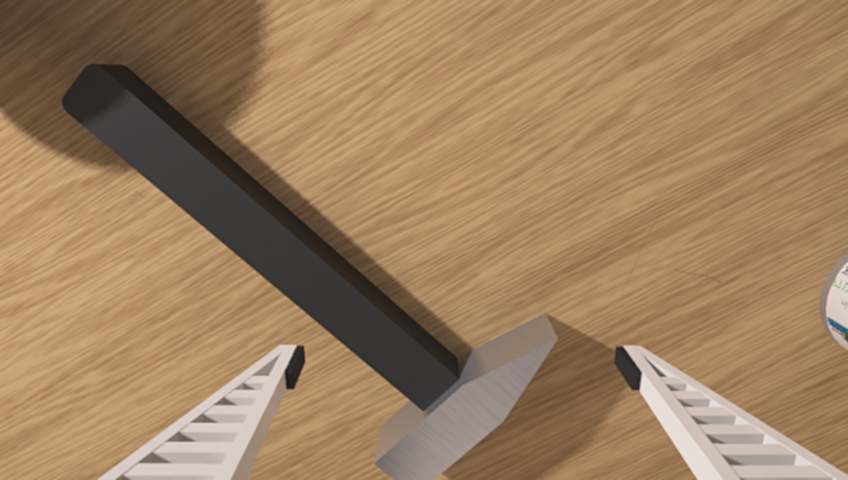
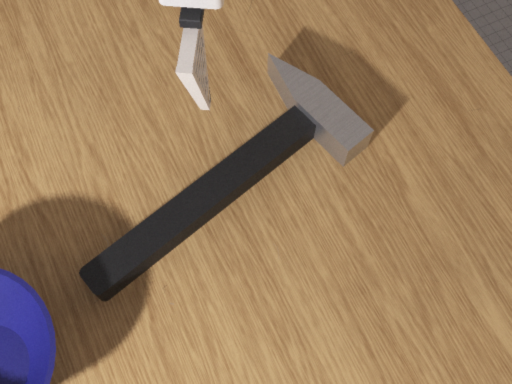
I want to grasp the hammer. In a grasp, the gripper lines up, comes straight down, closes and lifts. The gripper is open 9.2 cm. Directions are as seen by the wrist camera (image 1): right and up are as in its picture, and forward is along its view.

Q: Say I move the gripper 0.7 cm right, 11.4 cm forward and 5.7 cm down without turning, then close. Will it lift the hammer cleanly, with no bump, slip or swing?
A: No.

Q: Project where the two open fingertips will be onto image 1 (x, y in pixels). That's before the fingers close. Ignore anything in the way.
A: [368, 418] and [549, 419]

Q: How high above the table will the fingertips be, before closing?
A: 0.9 cm
